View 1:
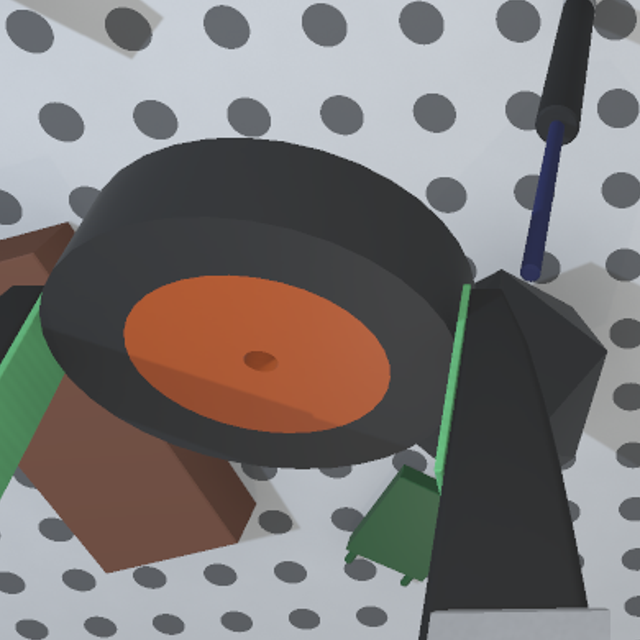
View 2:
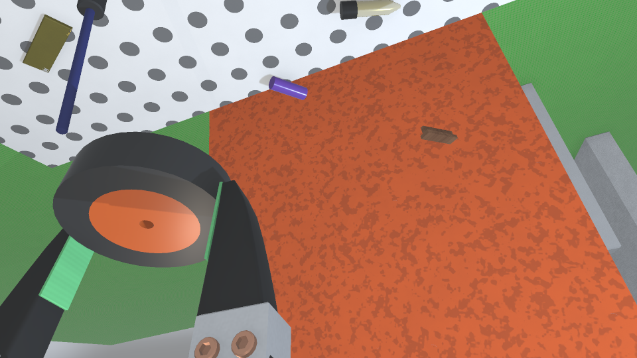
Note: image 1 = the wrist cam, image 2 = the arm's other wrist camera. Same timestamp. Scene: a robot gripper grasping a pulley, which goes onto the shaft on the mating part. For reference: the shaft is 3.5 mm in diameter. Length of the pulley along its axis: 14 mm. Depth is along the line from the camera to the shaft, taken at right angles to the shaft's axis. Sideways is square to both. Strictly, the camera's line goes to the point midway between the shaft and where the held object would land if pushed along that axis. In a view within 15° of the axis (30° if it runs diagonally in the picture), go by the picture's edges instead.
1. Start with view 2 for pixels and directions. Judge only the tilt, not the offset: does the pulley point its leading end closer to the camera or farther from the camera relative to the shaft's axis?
farther
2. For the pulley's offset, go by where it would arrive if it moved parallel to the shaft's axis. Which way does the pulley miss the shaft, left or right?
right
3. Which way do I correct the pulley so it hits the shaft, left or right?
left
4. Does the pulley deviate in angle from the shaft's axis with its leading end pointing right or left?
right
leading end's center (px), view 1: (291,277)
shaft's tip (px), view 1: (529,274)
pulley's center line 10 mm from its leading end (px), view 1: (270,333)
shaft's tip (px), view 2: (61,132)
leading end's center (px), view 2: (157,189)
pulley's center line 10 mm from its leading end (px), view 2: (150,212)
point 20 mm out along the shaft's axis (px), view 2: (49,182)
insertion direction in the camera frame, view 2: [-0.14, -0.86, 0.49]
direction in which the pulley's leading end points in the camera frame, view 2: [-0.05, -0.72, 0.69]
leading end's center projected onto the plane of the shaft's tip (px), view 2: (162,130)
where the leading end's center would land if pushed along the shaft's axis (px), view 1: (339,197)
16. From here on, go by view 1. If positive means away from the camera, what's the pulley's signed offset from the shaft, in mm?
-1.9 mm
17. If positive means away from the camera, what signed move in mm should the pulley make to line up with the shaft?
+1.9 mm
